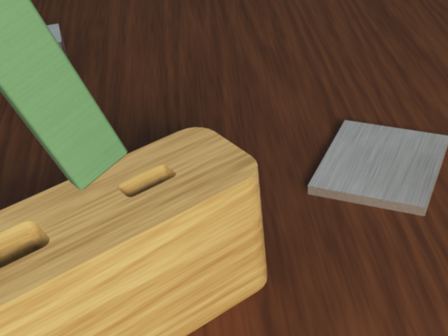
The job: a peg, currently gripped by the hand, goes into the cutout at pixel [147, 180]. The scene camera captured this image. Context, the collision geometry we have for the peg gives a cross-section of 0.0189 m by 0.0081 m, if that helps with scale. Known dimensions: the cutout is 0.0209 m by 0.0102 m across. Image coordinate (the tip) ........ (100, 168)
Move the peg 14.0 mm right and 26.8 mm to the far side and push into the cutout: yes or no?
No. Tilt the peg's upper end 16° right and 5° to the far side, pivoting on its tip. Turn it 2° clockwise, as seen from its upper end. Then make that move, and guide it straight in.
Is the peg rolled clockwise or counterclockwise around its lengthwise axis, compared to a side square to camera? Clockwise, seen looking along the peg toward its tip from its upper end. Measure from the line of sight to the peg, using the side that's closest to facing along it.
Counterclockwise
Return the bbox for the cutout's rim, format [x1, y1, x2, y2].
[115, 163, 178, 198]
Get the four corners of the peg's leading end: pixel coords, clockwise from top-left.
(74, 181), (116, 148), (125, 155), (83, 189)
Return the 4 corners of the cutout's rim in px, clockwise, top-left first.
(115, 186), (163, 163), (178, 174), (129, 198)
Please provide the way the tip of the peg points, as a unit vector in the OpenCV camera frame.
[0.27, 0.62, 0.73]
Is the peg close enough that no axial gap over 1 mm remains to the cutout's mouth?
No
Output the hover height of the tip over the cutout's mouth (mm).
26.8
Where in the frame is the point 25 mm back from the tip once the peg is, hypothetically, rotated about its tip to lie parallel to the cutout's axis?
(80, 97)
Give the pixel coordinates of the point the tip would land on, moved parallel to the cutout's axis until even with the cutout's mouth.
(118, 233)
